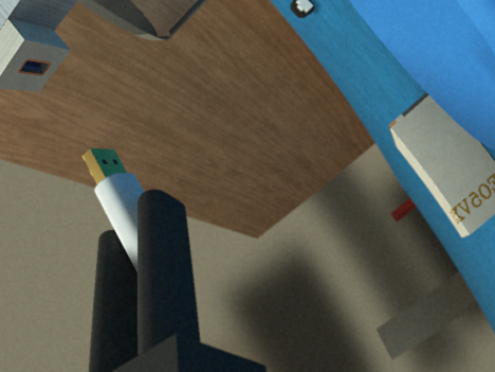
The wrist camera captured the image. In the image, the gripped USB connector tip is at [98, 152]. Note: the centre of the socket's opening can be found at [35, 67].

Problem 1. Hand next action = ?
Swing the gripped USB connector's tail end 8 deg right and 5 deg away from the camera, pivoting on its tip. Roll it 4 deg clockwise, as seen from its tail end. Move the gripped USB connector 1 mm away from the camera. Then guide it straight in.
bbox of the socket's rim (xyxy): [19, 60, 49, 74]
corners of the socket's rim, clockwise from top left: [27, 60], [49, 64], [42, 74], [19, 71]
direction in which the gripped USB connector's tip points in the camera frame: [-0.47, -0.85, 0.22]
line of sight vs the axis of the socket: 54 deg
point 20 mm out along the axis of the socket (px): [62, 102]
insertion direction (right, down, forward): [-0.60, -0.79, 0.15]
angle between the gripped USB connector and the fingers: 39 deg
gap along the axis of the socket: 44 mm
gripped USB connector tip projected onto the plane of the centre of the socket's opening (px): [33, 67]
